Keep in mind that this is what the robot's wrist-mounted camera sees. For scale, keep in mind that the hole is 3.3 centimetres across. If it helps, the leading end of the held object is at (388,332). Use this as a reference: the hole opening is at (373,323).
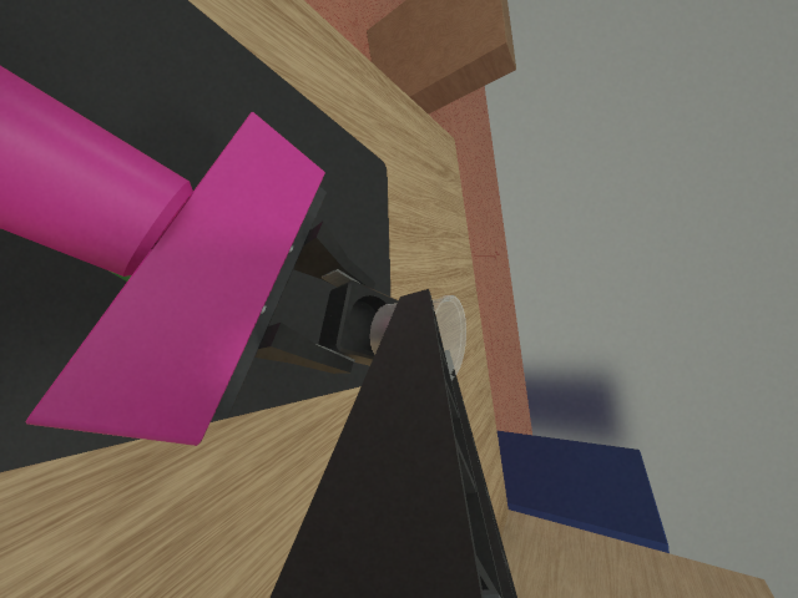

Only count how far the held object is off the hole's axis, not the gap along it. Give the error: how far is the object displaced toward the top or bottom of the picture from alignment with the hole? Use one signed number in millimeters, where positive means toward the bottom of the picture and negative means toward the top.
+6.9 mm
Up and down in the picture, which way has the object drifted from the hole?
Down
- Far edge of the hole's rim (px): (394,318)
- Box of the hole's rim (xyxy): [349, 295, 394, 351]
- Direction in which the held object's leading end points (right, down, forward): [-0.84, -0.03, 0.54]
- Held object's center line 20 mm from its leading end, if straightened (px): (414,327)
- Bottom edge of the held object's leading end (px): (388,360)
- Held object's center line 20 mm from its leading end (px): (420,336)
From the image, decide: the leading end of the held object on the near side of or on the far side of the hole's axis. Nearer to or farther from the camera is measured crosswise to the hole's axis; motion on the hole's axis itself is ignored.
Near side
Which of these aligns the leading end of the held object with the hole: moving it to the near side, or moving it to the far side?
Far side
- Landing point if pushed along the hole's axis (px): (370,336)
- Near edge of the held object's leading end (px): (370,338)
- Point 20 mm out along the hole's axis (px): (396,317)
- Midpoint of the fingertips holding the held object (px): (427,327)
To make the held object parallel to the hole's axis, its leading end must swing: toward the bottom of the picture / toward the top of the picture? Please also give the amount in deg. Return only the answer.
14.8 deg down
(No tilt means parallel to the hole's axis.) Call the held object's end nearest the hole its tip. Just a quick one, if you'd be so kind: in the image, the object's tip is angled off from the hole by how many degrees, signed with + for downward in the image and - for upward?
-14.8°
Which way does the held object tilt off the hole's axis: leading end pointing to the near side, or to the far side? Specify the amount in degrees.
11.9 deg to the near side
